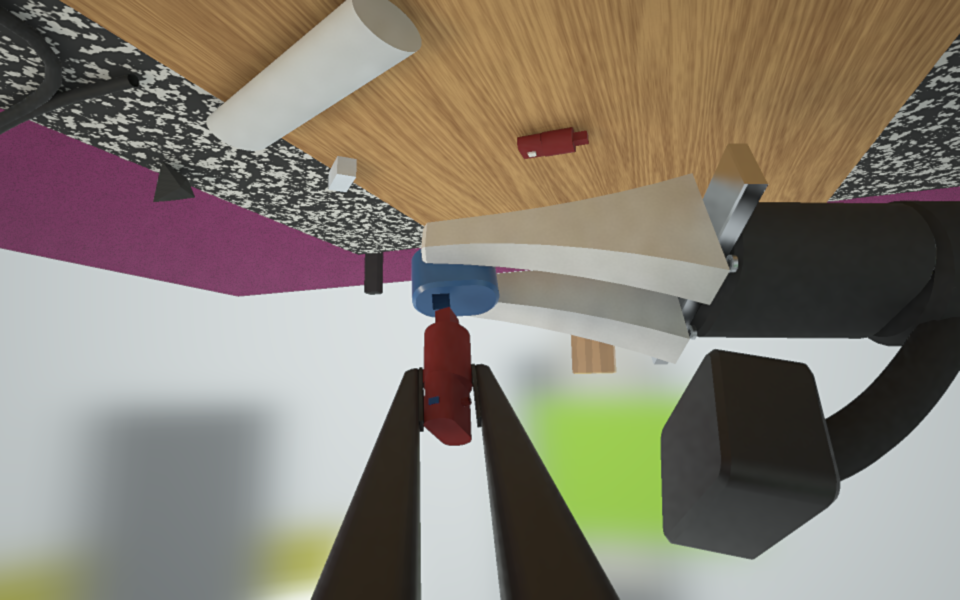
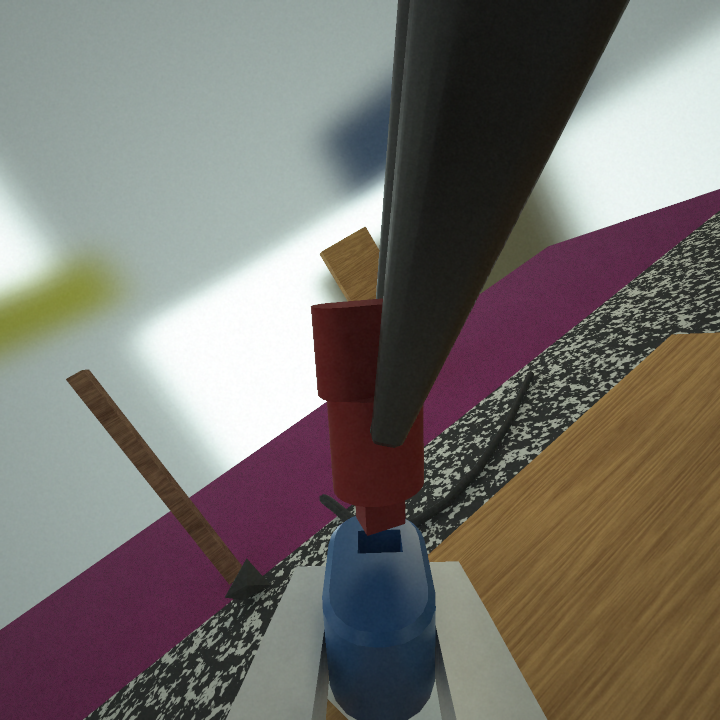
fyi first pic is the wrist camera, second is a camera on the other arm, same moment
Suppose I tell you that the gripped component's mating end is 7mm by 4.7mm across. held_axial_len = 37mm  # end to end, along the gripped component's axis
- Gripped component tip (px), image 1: (447, 314)
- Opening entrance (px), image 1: (441, 301)
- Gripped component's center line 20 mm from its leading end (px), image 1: (447, 374)
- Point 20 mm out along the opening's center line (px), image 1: (444, 358)
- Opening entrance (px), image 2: (379, 541)
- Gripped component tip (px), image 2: (380, 521)
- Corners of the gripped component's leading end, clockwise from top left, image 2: (356, 519), (393, 508), (405, 524), (366, 536)
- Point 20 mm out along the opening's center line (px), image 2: (376, 438)
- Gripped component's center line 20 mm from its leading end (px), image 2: (376, 410)
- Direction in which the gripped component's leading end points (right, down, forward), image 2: [0.05, 0.97, 0.24]
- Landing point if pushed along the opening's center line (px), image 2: (381, 547)
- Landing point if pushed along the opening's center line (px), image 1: (446, 300)
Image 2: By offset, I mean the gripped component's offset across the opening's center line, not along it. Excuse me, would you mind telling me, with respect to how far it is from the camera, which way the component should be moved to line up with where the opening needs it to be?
Farther from the camera
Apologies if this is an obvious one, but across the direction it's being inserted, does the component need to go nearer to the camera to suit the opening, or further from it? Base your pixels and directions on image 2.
further
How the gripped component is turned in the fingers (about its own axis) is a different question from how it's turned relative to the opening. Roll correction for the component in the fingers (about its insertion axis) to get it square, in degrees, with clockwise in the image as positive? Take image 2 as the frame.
22°
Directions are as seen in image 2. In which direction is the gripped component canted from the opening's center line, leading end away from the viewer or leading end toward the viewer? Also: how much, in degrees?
2 deg toward
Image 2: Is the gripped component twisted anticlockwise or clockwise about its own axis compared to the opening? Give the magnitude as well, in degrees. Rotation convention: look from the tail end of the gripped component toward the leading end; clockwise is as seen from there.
22 deg anticlockwise
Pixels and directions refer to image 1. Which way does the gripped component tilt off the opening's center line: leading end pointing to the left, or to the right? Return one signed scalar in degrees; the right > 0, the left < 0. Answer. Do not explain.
2
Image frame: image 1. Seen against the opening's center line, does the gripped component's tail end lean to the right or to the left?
Left
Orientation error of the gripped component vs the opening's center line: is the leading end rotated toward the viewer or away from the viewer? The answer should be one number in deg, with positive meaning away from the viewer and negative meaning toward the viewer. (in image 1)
0
